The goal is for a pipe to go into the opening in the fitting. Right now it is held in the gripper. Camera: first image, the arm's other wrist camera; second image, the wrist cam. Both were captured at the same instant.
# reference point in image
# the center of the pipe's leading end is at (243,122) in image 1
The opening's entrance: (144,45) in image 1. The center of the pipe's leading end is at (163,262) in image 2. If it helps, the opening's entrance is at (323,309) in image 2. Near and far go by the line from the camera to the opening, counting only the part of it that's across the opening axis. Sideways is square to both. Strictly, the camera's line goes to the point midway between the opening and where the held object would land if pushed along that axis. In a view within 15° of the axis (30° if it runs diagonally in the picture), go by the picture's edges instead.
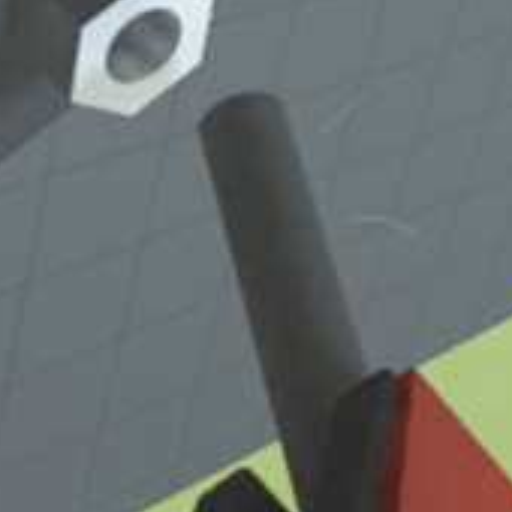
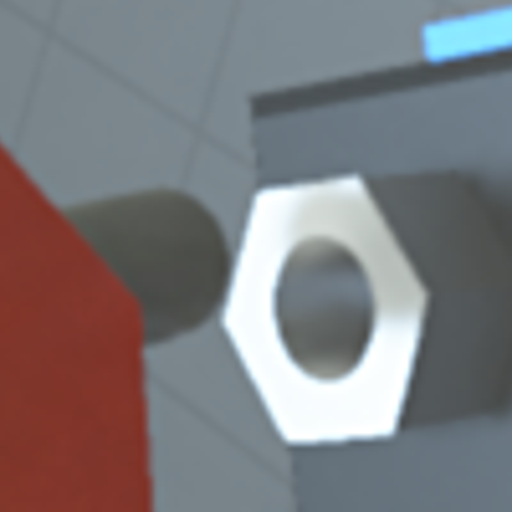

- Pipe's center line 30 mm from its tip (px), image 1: (317,377)
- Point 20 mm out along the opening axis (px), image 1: (266,156)
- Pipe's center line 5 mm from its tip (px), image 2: (135,269)
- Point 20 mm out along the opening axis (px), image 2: (103,338)
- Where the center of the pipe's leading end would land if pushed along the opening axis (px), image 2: (294,248)
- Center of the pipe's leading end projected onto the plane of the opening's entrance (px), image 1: (170,56)
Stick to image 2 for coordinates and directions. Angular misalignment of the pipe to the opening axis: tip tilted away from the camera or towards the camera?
Away
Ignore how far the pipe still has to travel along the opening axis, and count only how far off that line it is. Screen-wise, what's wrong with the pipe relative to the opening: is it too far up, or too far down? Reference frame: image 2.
It's too far up on the screen.
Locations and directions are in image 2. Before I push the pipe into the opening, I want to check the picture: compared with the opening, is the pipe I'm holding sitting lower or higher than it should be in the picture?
higher
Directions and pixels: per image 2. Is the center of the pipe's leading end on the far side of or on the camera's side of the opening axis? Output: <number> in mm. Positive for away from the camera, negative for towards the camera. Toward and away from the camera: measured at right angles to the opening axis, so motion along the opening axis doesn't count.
+1.9
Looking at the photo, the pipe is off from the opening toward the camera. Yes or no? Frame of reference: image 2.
No
